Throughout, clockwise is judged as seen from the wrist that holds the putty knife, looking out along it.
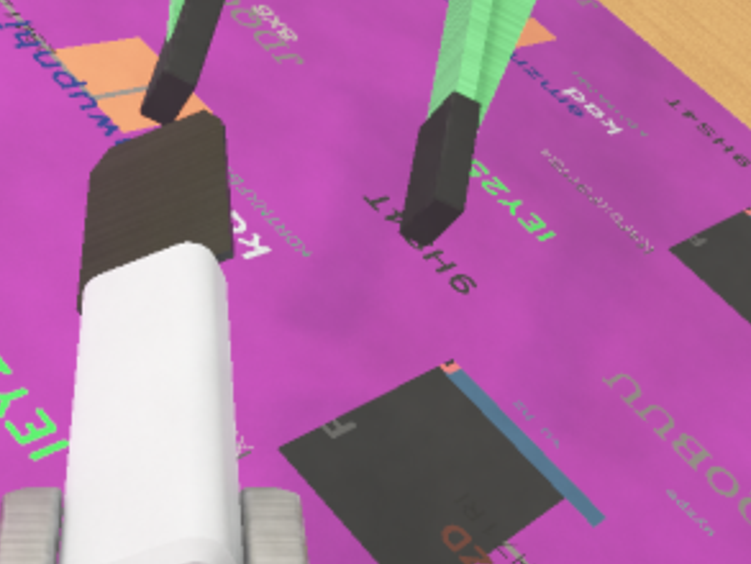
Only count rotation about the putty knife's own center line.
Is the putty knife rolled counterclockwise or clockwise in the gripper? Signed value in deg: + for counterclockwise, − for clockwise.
+25
